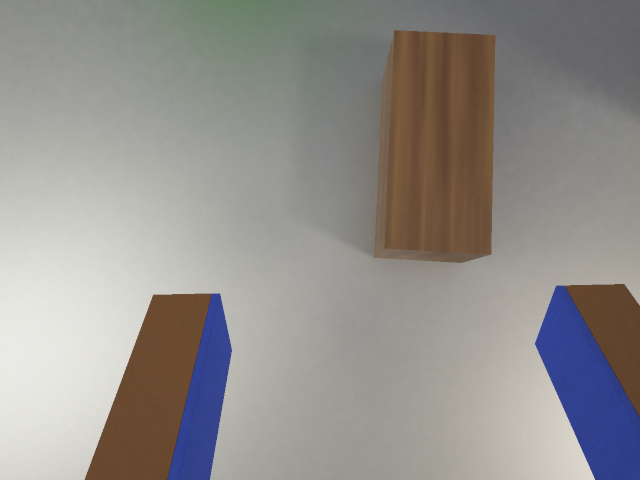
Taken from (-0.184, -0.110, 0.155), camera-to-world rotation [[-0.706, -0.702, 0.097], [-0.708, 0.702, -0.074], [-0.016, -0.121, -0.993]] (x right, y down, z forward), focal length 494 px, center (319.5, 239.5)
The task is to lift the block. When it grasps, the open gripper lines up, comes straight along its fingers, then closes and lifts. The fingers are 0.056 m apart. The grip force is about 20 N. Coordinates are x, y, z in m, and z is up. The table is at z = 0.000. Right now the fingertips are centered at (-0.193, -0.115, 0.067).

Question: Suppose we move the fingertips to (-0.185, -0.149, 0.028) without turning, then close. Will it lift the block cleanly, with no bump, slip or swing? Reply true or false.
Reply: true
